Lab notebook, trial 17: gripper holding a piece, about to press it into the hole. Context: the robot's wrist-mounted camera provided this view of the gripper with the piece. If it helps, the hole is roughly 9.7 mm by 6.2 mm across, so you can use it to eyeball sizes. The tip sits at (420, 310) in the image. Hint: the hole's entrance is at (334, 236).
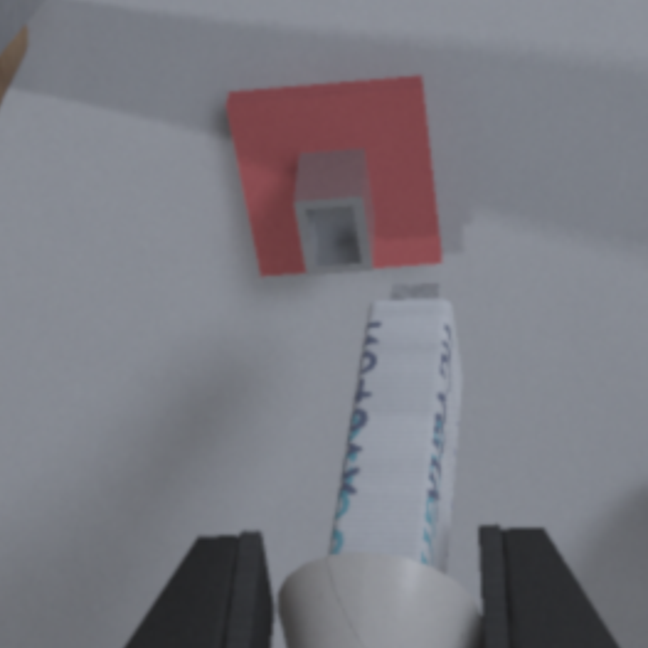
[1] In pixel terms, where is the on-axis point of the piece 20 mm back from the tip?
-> (403, 448)
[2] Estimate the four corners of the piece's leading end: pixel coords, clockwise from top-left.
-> (393, 284), (438, 283), (446, 336), (402, 337)
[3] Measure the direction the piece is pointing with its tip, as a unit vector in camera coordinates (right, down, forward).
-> [0.13, -0.56, 0.82]
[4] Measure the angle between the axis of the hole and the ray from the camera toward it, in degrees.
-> 39
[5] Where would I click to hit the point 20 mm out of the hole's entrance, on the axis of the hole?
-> (326, 341)
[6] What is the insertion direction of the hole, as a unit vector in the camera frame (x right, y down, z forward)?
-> [0.04, -0.52, 0.85]
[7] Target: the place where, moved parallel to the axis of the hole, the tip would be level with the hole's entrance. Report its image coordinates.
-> (418, 196)
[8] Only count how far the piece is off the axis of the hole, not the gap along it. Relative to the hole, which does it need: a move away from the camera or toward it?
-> away
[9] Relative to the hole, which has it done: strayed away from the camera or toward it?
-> toward
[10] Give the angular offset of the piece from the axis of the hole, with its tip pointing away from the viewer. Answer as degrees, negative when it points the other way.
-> -3
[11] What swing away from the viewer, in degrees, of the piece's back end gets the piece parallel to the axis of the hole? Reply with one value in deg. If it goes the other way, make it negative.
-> -3
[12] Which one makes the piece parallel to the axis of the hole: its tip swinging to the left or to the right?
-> Left
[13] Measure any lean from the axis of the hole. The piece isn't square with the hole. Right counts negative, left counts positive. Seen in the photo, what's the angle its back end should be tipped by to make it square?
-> -5°
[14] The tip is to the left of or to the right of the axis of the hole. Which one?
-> Right
